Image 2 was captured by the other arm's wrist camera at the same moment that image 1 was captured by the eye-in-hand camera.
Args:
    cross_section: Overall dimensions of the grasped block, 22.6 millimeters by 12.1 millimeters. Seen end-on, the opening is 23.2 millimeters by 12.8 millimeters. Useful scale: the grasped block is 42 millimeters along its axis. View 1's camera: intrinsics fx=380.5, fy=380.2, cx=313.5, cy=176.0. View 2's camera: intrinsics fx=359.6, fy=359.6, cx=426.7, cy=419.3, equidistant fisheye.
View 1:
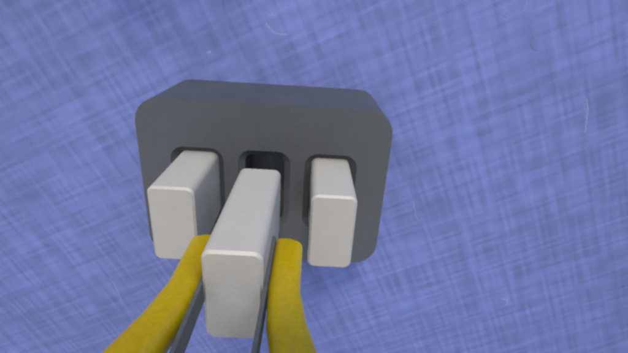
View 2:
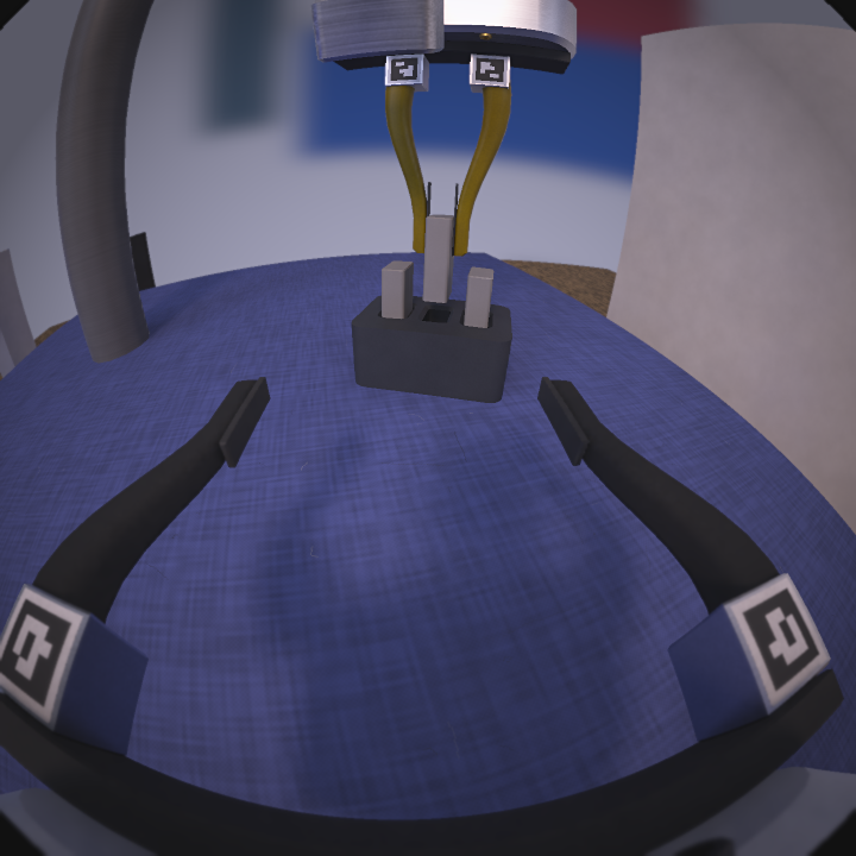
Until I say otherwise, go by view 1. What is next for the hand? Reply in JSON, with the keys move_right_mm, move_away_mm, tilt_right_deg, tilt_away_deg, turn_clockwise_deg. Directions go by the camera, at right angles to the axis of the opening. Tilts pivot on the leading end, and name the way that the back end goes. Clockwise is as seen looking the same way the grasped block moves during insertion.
{"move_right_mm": 0.0, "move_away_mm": 0.2, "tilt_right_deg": 0, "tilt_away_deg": 0, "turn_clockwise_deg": 0}
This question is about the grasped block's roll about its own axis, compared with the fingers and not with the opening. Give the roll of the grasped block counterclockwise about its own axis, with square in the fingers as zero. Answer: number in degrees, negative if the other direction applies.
0.0
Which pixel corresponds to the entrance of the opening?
(263, 190)
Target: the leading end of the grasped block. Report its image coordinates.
(260, 202)
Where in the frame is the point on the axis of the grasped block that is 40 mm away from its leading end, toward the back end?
(235, 290)
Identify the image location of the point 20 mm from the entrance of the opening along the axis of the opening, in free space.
(255, 220)
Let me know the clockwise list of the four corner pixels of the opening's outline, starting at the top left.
(244, 155), (284, 158), (282, 221), (244, 219)
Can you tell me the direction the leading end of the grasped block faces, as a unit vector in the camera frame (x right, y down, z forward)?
[0.00, -0.40, 0.92]
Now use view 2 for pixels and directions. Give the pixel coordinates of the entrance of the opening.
(436, 313)
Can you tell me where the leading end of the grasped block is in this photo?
(437, 296)
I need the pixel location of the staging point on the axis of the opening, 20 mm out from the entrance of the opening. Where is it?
(438, 276)
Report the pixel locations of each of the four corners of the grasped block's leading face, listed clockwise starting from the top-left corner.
(430, 290), (450, 292), (445, 303), (423, 301)
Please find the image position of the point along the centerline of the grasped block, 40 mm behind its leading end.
(441, 220)
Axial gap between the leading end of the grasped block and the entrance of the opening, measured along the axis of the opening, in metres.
0.0092 m
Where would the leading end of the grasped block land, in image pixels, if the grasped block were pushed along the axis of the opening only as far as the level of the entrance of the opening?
(436, 313)
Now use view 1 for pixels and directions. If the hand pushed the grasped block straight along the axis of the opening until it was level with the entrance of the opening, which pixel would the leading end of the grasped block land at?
(264, 189)
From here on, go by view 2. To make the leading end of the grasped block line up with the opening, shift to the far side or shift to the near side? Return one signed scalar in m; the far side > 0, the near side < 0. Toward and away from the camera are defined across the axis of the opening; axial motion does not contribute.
0.0002
